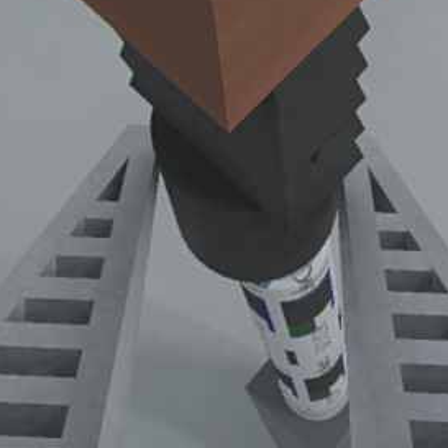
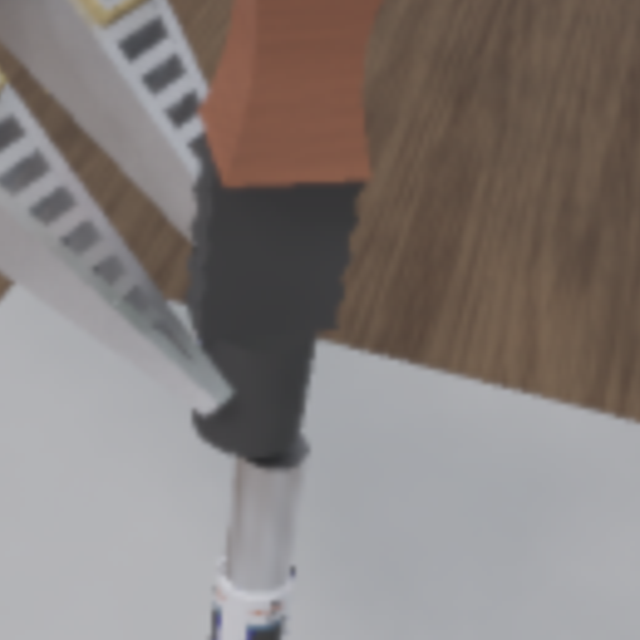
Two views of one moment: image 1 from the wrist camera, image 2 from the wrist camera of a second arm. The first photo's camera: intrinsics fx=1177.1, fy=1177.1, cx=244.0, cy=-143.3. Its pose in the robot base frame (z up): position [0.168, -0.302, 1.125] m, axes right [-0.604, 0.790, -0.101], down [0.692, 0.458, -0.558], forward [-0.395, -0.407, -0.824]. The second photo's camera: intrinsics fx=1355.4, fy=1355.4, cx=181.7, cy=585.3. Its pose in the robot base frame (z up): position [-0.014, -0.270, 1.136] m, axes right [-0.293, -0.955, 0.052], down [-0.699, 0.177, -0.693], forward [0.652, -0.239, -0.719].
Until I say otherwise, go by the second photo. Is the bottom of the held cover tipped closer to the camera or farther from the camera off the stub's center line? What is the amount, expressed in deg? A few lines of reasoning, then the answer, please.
If it were straight, the held cover would be seen about 51° from end-on
It's seen about 48° from end-on
Its top leans 51 - 48 = 3° closer to the camera, so its bottom points farther from the camera
Final answer: 3° farther
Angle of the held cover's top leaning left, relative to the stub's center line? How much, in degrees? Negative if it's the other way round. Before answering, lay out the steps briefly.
Bottom at [246, 421]
50 mm back along its center line: [283, 139]
If it were straight, that would be at [278, 128]
The difference has a component of 6.3 px right
At about 7.53 px/mm, that's 6.3 / 7.53 = 0.8 mm
Its top leans asin(0.8 / 50) = 1° that way, so its bottom points left
Final answer: -1
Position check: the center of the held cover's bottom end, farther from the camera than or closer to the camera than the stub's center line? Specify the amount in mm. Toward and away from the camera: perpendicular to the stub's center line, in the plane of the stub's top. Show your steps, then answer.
The second photo: bottom at [246, 421], stub at [272, 446]
The first photo: bottom at [255, 200], stub at [257, 161]
Let g be the gap along the axis, d the offset away from the second photo's camera, and s the offset to the right in the second photo
s ≈ -4.6 mm
In the second photo it looks 3.5 mm out along the axis: 0.77 g + 0.64 d + 0.01 s = 3.5
In the first photo it looks -1.3 mm across the axis (right is positive): -0.97 d - 0.26 s = -1.3
Solving: g = 2.5 mm, d = 2.6 mm
Final answer: 2.6 mm farther
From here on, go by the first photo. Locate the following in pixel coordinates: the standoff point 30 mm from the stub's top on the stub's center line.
[227, 49]
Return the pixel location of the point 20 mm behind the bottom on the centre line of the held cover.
[244, 125]
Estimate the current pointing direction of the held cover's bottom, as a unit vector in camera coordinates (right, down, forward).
[0.06, 0.59, 0.80]
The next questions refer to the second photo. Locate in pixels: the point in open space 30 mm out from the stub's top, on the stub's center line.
[293, 286]
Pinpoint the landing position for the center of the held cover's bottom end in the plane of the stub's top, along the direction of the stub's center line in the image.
[245, 433]
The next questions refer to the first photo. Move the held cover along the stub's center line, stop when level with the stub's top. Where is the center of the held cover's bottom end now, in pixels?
[258, 207]
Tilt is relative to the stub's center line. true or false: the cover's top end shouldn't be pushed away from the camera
true
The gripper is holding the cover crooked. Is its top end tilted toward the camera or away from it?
away
